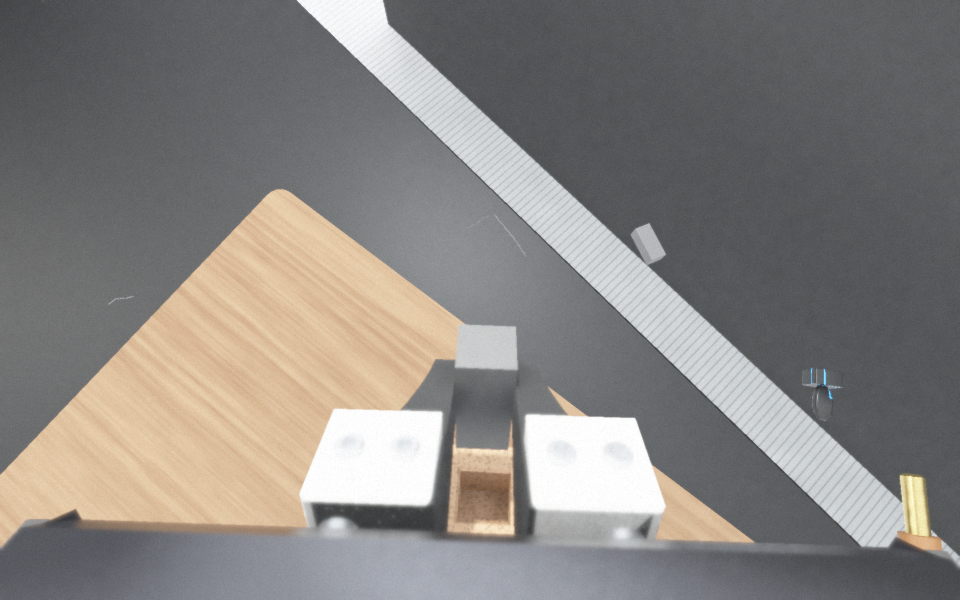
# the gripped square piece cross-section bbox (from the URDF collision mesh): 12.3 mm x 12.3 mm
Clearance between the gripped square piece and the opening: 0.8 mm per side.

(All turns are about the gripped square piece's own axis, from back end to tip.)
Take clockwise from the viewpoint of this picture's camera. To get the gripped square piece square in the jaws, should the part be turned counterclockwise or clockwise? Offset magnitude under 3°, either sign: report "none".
none
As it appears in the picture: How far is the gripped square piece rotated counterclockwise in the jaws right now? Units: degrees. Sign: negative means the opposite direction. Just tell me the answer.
0
